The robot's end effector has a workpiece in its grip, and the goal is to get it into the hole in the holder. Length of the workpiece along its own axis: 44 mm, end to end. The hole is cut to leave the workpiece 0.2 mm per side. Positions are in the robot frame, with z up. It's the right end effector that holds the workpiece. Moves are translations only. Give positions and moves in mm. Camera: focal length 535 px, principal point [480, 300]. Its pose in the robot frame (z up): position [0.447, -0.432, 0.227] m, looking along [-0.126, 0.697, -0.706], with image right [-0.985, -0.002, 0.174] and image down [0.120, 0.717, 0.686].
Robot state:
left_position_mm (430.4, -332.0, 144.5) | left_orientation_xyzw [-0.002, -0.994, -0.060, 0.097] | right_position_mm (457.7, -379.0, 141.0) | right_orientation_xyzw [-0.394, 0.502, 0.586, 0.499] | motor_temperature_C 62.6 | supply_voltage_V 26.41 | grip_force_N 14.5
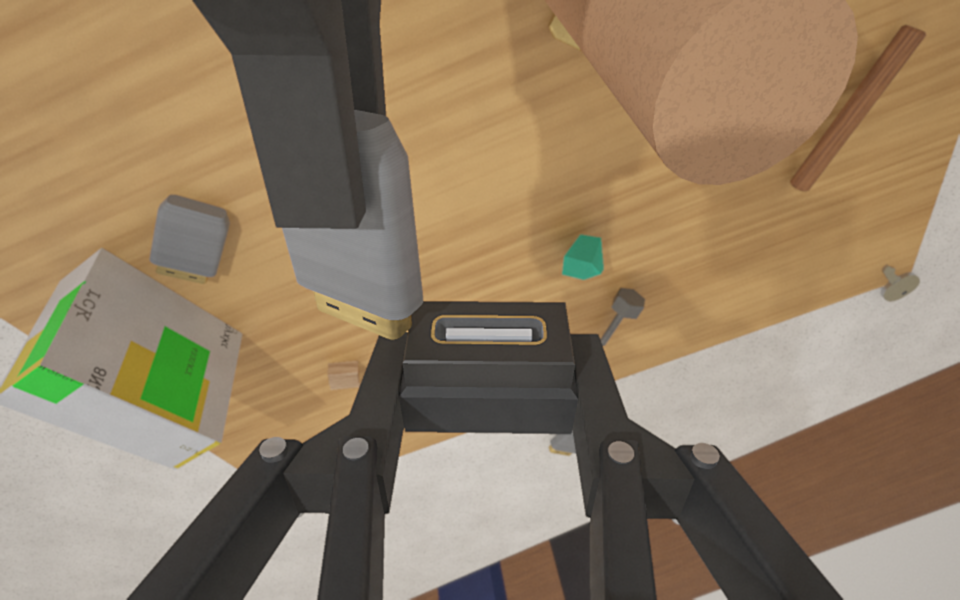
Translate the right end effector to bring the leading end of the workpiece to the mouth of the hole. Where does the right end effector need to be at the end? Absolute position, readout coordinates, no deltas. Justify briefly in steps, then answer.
Now at (457.7, -379.0, 141.0)
Move by (-26.1, 0.5, 8.0)
x: 457.7 - 26.1 = 431.6
y: -379.0 + 0.5 = -378.5
z: 141.0 + 8.0 = 149.0
Answer: (431.6, -378.5, 149.0)
